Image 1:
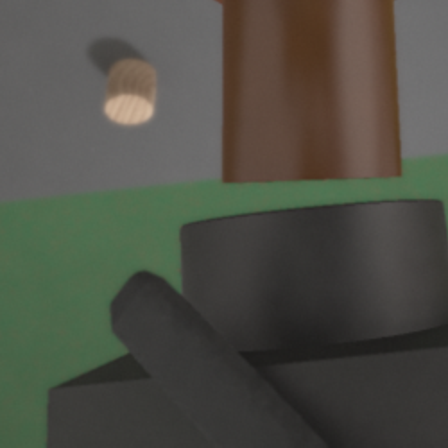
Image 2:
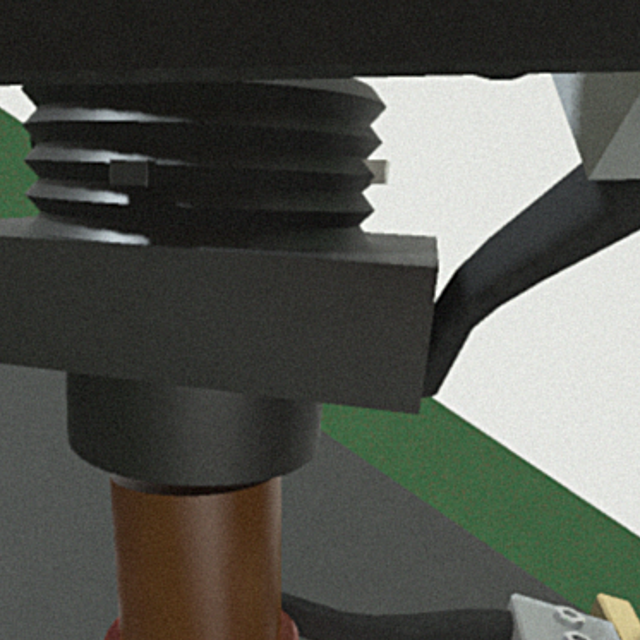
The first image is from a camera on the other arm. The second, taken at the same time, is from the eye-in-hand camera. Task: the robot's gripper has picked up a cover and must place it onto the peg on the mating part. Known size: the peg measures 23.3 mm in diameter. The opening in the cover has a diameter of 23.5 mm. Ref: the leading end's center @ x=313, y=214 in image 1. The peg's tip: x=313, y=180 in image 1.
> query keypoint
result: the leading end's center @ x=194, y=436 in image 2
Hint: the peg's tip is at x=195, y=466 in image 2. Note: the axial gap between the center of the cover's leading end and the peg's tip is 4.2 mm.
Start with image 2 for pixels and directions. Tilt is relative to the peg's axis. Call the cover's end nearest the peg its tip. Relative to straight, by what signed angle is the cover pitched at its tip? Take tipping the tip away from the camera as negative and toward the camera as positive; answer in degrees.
-5°
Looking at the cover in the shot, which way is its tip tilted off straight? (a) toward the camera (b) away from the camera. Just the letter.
b
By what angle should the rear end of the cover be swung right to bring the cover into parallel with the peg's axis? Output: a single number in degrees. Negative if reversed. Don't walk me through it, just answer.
-4
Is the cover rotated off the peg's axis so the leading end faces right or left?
left
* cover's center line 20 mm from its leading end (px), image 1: x=326, y=384
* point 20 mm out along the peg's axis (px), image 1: x=317, y=345
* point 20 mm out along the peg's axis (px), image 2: x=190, y=320
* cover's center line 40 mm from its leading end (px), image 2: x=204, y=117
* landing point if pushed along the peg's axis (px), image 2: x=195, y=466
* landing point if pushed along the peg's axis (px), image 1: x=312, y=180
